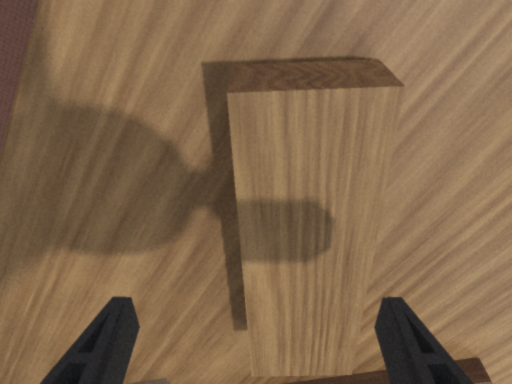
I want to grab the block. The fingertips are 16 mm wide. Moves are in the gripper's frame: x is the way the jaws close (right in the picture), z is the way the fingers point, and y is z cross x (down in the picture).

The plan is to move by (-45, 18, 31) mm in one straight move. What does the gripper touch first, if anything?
Nothing

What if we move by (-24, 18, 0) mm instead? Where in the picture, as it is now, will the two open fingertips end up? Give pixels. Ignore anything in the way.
(82, 341) and (306, 342)

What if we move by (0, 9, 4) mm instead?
(143, 318) and (371, 319)

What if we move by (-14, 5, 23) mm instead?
(118, 272) and (325, 273)

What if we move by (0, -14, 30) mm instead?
(149, 226) and (364, 226)

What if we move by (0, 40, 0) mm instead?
(153, 374) and (360, 374)

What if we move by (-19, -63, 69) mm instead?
(107, 73) and (314, 73)

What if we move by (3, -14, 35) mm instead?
(160, 218) and (368, 218)
